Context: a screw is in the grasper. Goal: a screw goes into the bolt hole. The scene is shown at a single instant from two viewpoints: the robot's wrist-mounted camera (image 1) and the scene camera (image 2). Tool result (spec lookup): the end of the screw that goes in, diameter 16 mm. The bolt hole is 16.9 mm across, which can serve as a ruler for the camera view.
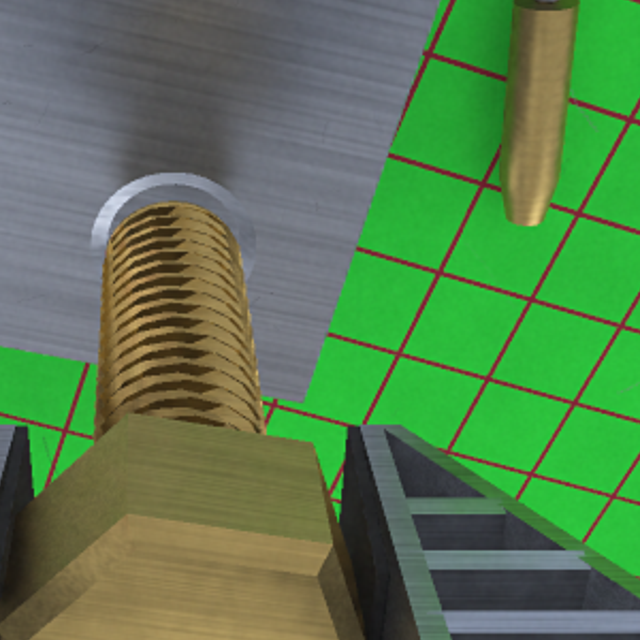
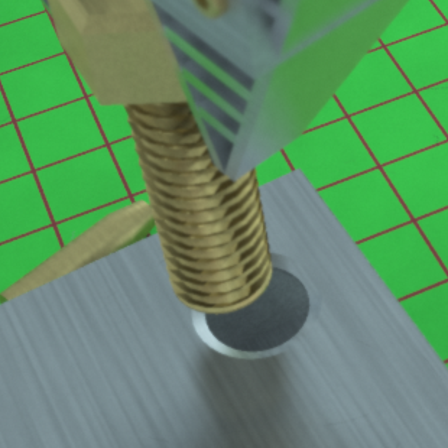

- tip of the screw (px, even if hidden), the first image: [172, 259]
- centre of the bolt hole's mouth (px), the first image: [173, 248]
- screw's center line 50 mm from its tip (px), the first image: [186, 568]
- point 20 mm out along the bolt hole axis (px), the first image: [171, 332]
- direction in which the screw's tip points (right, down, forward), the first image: [-0.03, -0.54, 0.84]
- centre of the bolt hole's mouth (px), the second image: [256, 303]
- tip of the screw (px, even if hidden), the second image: [222, 275]
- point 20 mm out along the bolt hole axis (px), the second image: [241, 223]
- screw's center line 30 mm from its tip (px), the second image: [191, 134]
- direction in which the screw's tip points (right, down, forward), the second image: [0.06, 0.73, 0.68]
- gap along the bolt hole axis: 12.0 mm
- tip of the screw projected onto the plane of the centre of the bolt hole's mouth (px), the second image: [232, 322]
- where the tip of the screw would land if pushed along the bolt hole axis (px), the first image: [173, 212]
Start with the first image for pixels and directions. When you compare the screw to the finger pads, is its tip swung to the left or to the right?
left
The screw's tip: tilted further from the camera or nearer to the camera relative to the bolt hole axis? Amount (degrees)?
nearer, 1 deg
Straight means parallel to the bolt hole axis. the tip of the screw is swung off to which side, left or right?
left
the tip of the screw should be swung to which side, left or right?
right
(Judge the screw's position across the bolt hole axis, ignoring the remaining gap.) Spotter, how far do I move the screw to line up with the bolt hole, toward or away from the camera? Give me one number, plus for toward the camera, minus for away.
-5.0 mm
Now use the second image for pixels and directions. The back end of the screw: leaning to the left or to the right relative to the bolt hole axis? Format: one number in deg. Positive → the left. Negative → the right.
0
